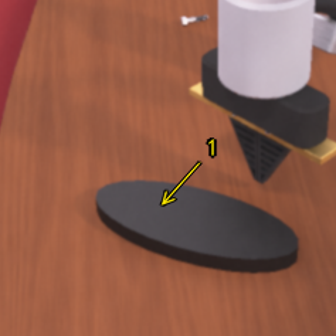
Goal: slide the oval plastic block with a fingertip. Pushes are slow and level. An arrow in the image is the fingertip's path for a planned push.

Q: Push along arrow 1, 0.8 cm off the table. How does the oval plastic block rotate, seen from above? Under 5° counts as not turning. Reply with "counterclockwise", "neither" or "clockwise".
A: counterclockwise
